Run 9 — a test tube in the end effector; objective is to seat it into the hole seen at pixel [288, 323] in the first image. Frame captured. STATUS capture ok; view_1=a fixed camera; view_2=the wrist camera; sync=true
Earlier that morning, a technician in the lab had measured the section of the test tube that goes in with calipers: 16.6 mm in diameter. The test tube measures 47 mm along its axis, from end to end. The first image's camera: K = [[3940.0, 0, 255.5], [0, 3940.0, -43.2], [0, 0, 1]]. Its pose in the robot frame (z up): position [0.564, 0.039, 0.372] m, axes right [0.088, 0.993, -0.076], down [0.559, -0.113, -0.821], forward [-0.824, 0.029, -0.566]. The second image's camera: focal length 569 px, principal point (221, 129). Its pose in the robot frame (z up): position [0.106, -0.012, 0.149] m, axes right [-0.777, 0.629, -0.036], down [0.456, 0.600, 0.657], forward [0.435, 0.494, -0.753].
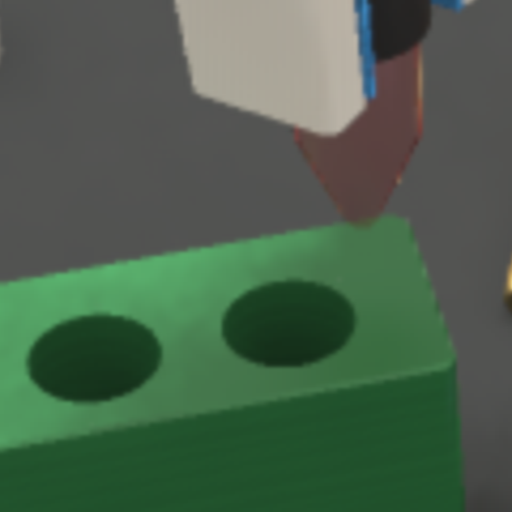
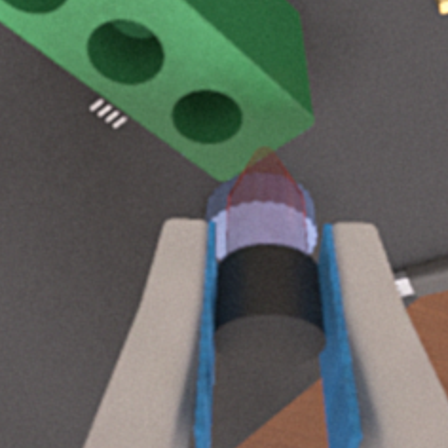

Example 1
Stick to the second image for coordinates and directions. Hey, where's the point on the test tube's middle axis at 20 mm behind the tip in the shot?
(266, 220)

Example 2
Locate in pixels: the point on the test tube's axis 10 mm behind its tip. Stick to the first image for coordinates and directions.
(358, 159)

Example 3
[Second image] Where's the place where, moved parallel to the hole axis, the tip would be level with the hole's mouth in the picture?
(263, 128)

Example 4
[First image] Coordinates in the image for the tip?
(361, 218)

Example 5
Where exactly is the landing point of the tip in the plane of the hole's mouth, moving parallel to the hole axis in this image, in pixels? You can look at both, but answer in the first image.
(365, 270)

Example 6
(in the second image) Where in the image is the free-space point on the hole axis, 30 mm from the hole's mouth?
(199, 211)

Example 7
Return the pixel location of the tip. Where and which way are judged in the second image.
(264, 152)

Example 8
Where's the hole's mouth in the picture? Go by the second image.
(207, 117)

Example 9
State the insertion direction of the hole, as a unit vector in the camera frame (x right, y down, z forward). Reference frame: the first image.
[0.08, 0.82, 0.57]

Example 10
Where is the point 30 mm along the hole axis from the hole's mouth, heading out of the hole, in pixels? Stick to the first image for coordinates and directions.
(271, 139)

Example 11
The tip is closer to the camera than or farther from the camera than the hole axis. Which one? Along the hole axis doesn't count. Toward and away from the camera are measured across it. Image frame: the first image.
Farther

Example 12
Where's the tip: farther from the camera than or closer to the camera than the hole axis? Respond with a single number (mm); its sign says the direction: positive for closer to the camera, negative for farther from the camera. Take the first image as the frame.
-9.5
